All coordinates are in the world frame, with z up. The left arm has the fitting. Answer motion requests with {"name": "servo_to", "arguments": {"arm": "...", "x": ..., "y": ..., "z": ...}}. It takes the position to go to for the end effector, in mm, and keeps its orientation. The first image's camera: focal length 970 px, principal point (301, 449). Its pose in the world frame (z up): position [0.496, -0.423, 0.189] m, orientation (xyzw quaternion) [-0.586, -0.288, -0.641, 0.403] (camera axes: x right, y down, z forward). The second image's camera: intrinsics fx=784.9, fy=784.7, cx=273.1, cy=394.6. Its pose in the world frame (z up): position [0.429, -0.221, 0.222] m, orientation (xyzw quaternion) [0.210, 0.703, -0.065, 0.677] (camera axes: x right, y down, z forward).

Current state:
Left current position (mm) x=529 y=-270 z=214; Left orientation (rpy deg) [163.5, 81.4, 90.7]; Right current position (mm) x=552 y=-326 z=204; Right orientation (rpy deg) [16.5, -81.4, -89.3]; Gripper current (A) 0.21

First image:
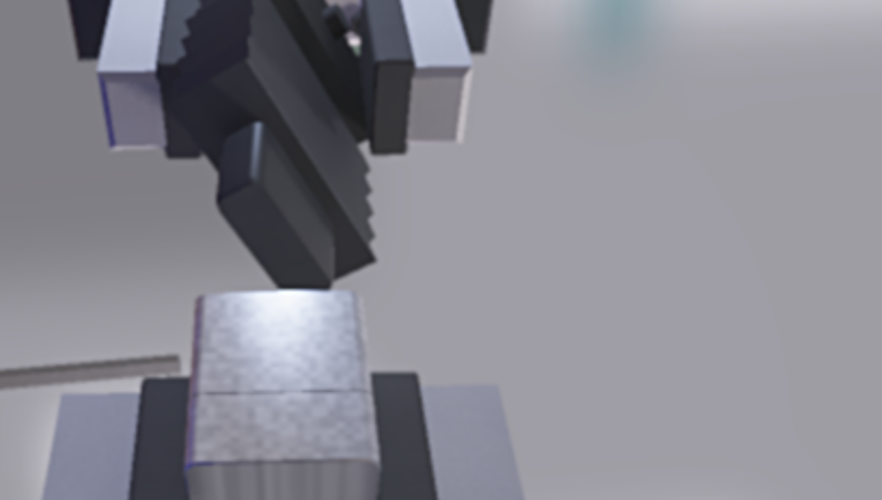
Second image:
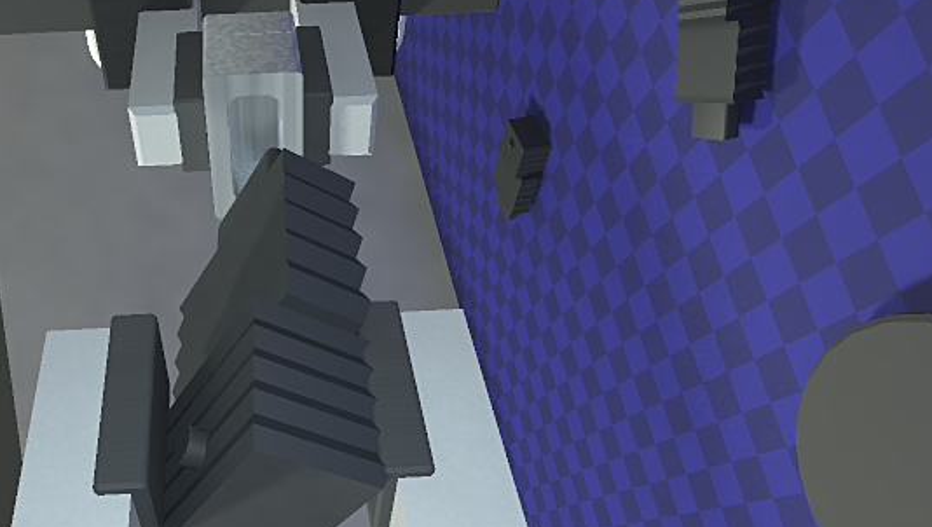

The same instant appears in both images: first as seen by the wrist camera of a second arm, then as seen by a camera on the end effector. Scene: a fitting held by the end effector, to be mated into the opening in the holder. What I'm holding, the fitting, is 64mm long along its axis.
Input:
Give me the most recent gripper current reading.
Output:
0.21 A
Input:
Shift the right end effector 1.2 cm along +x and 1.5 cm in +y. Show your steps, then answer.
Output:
Now at x=552 y=-326 z=204
Move by x=12 y=15 z=0
x: 552 + 12 = 564
y: -326 + 15 = -311
z: 204 + 0 = 204
So: {"name": "servo_to", "arguments": {"arm": "right", "x": 564, "y": -311, "z": 204}}
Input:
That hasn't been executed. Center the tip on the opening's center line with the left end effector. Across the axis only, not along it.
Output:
{"name": "servo_to", "arguments": {"arm": "left", "x": 534, "y": -268, "z": 214}}
